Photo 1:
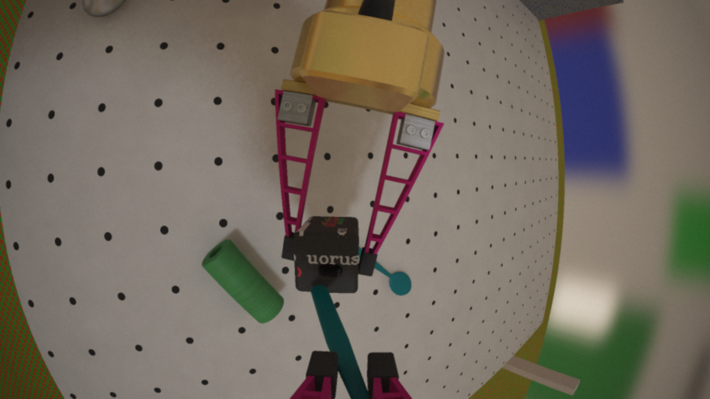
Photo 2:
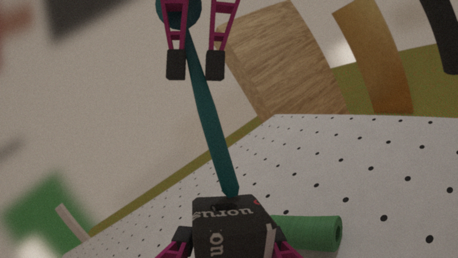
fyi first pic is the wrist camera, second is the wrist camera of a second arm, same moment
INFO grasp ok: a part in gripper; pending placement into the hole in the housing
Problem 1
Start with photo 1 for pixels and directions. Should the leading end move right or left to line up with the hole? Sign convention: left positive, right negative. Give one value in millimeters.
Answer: -4
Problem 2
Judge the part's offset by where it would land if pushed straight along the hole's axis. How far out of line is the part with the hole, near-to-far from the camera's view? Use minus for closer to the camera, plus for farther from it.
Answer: +11 mm
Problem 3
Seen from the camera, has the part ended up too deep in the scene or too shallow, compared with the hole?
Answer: Too deep
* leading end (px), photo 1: [318, 286]
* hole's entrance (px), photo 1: [330, 270]
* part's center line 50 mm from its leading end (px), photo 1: [339, 344]
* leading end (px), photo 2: [233, 196]
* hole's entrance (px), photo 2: [223, 206]
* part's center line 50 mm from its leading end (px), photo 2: [205, 104]
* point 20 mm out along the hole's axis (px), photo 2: [223, 167]
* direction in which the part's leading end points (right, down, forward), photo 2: [0.28, 0.96, 0.03]
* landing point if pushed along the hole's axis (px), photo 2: [233, 197]
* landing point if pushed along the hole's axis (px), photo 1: [318, 286]
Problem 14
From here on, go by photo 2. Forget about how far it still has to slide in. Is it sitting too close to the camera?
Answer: No
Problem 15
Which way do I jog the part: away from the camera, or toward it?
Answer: toward
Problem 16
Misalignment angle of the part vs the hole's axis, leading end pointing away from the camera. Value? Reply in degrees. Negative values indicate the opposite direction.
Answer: -1
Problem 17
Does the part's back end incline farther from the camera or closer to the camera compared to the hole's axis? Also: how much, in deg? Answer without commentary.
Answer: farther, 1°
